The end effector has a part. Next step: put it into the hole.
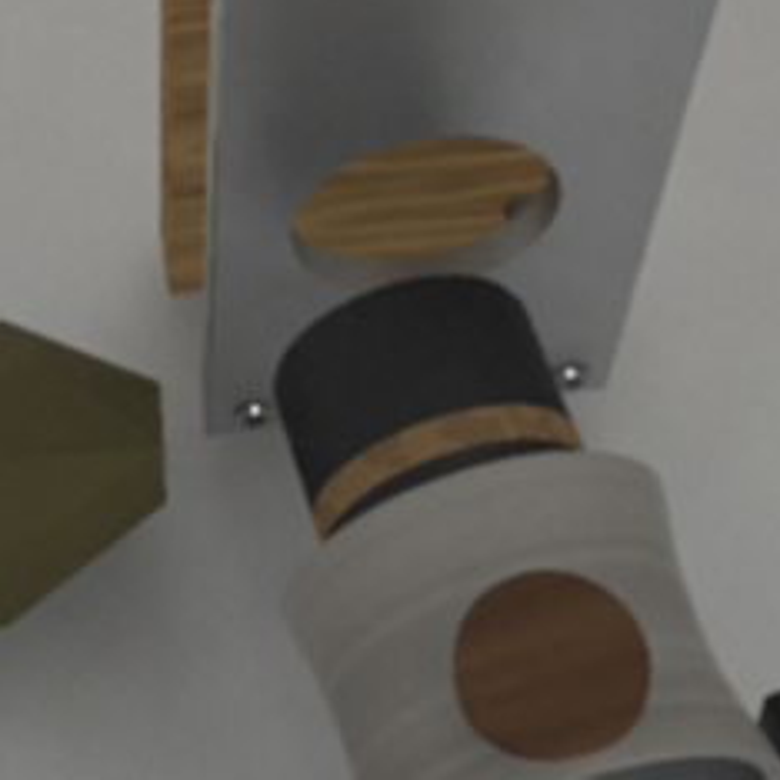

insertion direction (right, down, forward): [-0.13, -0.76, 0.63]
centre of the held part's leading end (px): [397, 347]
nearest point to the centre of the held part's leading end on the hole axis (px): [450, 318]
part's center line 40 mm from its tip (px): [529, 708]
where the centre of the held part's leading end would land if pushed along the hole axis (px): [375, 246]
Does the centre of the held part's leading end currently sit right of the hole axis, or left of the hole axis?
left
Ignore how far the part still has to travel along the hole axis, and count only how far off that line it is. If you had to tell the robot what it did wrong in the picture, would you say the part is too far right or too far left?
I'd say it's too far left.
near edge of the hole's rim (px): [409, 141]
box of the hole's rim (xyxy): [290, 135, 561, 292]
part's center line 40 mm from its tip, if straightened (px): [480, 717]
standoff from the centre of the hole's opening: 12.6 mm
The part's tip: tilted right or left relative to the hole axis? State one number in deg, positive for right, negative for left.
-7
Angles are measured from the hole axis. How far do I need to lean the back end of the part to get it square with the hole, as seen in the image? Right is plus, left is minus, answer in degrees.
-7°
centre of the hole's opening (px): [426, 217]
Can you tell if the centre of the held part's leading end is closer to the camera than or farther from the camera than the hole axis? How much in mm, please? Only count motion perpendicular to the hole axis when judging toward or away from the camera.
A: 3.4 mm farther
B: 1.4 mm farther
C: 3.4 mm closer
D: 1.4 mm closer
A
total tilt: 7°
